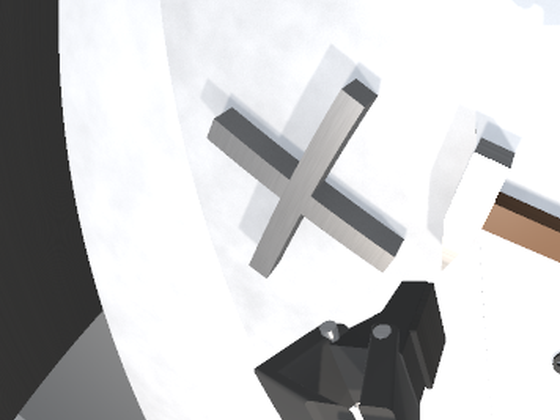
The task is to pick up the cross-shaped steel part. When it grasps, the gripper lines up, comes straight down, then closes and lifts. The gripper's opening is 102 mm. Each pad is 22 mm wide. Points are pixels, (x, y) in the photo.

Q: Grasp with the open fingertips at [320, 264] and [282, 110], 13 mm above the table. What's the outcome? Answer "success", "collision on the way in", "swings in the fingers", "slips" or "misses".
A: success
